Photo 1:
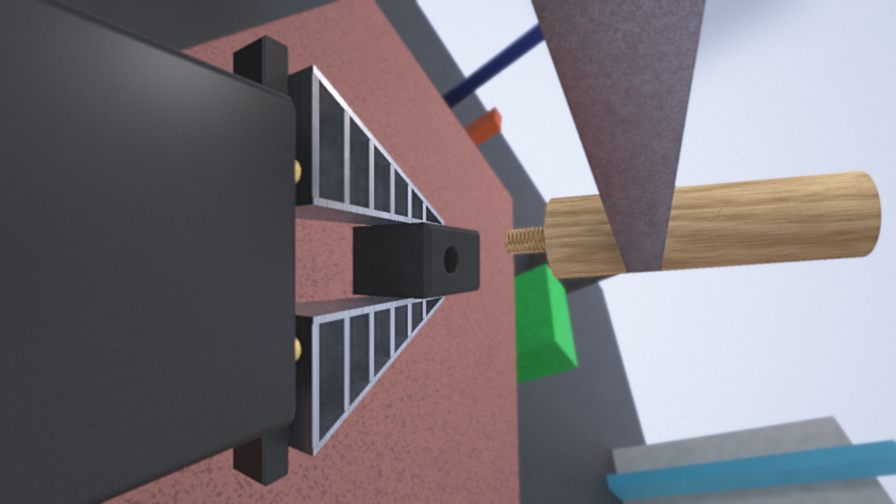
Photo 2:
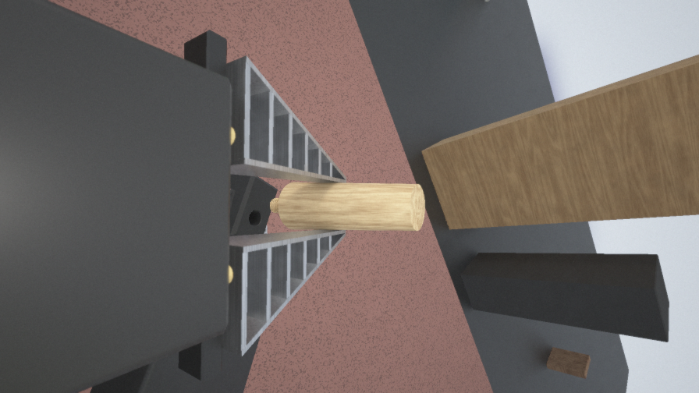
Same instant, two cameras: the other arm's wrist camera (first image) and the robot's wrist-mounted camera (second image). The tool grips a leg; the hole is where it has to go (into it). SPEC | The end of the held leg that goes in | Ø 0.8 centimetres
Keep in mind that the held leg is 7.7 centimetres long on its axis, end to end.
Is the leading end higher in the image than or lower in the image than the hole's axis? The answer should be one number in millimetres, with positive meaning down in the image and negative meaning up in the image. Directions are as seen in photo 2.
-8

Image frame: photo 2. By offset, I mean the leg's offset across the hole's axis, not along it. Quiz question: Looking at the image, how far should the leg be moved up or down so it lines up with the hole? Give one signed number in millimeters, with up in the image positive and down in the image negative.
-8 mm

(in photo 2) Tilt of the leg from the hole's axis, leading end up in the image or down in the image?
down

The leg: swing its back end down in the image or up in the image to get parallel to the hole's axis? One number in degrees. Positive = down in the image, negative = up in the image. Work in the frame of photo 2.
+2

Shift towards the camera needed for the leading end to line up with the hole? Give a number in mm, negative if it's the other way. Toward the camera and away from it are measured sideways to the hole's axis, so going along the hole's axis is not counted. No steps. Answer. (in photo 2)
-4

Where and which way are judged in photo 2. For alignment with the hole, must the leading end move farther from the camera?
yes

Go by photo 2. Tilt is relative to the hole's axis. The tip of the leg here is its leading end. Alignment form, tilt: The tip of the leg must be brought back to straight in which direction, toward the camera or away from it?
The tip must be brought back 3° toward the camera.
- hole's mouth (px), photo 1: (451, 260)
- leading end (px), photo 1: (509, 242)
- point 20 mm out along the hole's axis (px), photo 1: (510, 260)
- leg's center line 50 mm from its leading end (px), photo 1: (702, 226)
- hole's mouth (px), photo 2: (255, 218)
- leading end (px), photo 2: (274, 205)
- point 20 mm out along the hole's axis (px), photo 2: (282, 220)
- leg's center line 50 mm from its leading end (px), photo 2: (356, 206)
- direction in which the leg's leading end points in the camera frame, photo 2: [-0.84, 0.00, 0.54]
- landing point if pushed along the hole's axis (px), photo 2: (251, 204)
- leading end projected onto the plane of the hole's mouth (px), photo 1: (460, 243)
